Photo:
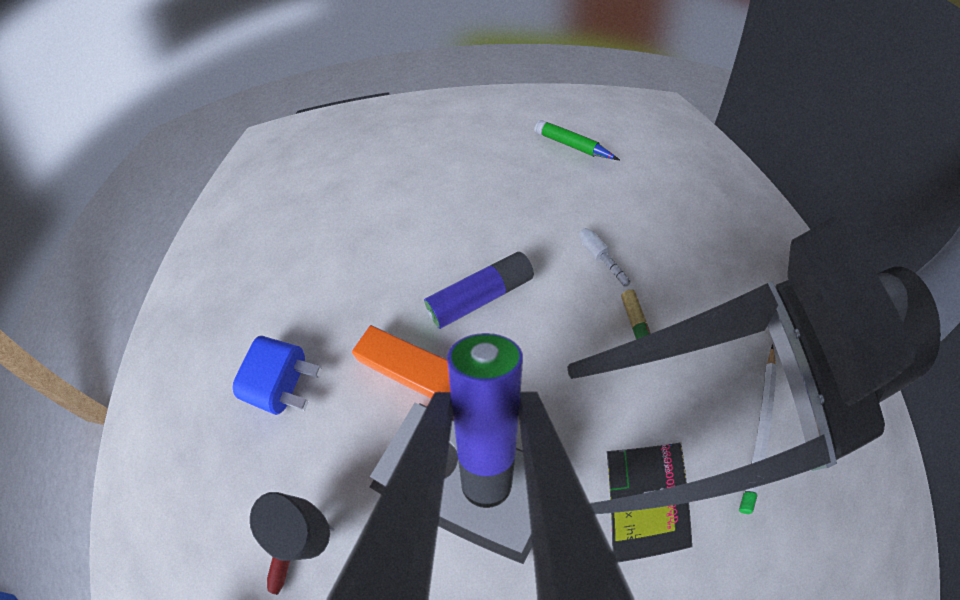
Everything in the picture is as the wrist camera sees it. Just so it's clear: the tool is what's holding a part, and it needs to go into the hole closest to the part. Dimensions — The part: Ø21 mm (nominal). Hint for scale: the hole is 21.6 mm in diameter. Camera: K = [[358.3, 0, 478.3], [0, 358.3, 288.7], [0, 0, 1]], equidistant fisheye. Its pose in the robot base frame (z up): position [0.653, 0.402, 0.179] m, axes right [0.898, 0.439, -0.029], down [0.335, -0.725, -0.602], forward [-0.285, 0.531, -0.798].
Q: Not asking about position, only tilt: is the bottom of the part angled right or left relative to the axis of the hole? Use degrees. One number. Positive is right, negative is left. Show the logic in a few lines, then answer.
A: Bottom at (486, 482)
50 mm back along its center line: (485, 403)
If it were straight, that would be at (485, 463)
The difference has a component of 0.8 px right
At about 3.4 px/mm, that's 0.8 / 3.4 = 0.2 mm
Its back end leans asin(0.2 / 50) = 0° that way
So: 0
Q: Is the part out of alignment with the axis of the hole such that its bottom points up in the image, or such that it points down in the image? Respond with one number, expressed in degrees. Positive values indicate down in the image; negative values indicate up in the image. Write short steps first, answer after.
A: Bottom at (486, 482)
50 mm back along its center line: (485, 403)
If it were straight, that would be at (485, 463)
The difference has a component of 63.9 px up in the image
At about 3.21 px/mm, that's 63.9 / 3.21 = 19.9 mm
Its back end leans asin(19.9 / 50) = 23° that way, so its bottom points down in the image
So: 23
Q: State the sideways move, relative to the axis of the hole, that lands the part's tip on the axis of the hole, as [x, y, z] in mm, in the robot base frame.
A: [0.0, -0.1, 0.0]
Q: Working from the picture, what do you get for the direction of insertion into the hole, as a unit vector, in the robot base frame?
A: [0.00, 0.00, -1.00]
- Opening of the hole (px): (486, 483)
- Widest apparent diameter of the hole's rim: 51 px
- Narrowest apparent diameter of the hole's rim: 48 px
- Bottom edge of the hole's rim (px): (486, 508)
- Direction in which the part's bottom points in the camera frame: [0.02, 0.87, 0.49]
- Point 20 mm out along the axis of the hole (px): (486, 478)
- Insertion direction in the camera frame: [0.03, 0.60, 0.80]
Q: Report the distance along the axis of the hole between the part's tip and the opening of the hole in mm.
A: Hard to tell from nearly end-on: about 0 to 17 mm. A side view would help.
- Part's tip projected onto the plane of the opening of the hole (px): (486, 483)
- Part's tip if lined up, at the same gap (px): (486, 482)
